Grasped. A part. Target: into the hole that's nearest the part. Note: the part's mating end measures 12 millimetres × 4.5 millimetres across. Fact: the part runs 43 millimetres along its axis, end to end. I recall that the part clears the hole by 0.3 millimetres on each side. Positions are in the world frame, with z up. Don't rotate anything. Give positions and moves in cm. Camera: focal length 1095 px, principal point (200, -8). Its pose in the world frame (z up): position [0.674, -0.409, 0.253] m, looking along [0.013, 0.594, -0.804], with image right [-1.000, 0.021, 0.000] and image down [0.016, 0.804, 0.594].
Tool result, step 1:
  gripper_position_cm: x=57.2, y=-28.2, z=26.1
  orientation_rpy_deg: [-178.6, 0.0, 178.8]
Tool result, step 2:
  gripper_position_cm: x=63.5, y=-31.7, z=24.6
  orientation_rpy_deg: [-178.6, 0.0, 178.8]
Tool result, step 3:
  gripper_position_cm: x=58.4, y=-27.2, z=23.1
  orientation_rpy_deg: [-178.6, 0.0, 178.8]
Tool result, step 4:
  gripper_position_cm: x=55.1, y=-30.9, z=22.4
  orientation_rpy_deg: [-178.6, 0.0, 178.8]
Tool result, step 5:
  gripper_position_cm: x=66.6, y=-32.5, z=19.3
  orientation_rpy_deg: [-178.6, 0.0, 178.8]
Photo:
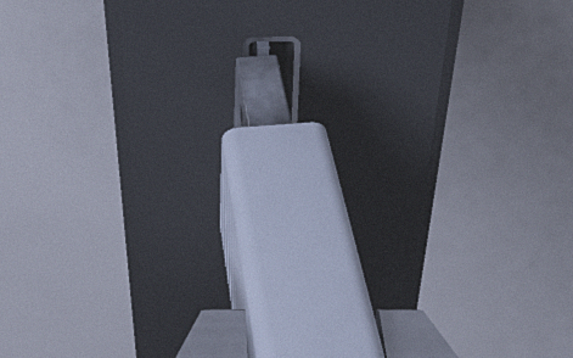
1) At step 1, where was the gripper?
x=57.2, y=-28.2, z=26.1
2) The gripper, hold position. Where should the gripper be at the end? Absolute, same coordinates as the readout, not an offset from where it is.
x=66.6, y=-32.5, z=19.3
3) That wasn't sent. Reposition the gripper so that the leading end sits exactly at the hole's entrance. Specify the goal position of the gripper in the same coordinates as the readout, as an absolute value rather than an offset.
x=66.4, y=-32.4, z=19.0
